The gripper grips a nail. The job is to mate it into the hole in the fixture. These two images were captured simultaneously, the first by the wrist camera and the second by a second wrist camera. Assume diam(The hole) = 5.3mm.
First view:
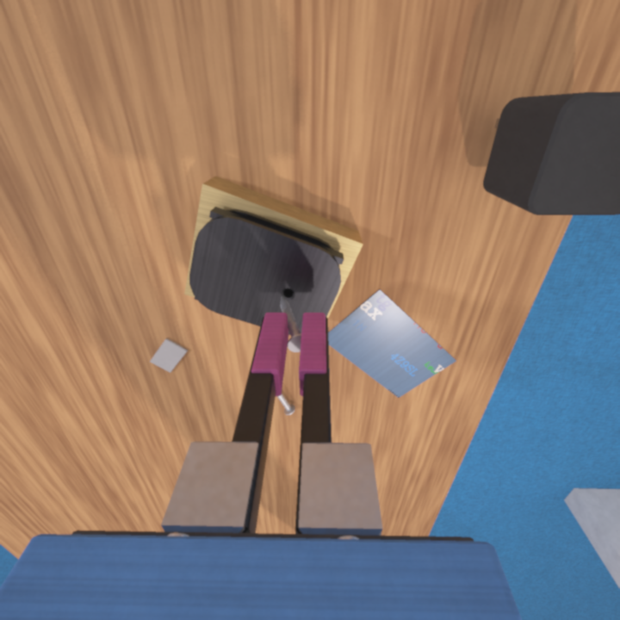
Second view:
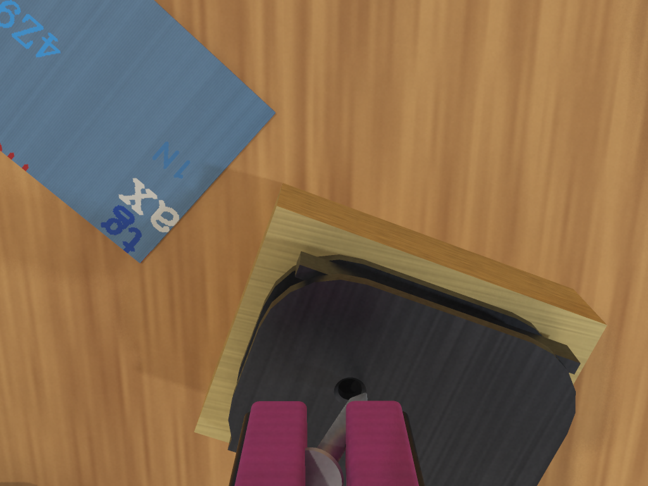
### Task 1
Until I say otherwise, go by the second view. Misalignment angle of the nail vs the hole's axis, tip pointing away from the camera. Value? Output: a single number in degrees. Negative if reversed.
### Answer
+10
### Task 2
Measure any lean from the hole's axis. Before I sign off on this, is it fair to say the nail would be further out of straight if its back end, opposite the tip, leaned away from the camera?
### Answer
No
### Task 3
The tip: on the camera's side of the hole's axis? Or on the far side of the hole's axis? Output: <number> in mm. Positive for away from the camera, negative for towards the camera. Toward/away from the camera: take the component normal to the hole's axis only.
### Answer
-0.2
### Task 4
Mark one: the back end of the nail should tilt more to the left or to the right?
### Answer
right
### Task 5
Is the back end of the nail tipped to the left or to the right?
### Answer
left
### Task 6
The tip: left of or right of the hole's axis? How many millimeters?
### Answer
3.3 mm right
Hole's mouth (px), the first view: [288, 294]
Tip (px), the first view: [281, 296]
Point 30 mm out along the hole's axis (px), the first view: [282, 327]
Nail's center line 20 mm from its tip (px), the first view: [290, 321]
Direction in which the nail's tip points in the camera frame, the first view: [-0.29, -0.63, 0.72]
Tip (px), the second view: [365, 394]
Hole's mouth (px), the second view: [350, 391]
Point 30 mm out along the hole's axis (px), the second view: [356, 483]
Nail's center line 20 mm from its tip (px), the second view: [339, 436]
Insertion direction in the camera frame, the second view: [0.00, -0.32, 0.95]
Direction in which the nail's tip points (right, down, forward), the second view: [0.31, -0.18, 0.94]
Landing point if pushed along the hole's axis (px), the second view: [364, 389]
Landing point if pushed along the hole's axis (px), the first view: [281, 295]
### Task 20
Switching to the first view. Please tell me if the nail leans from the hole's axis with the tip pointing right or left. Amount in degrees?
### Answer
19° left
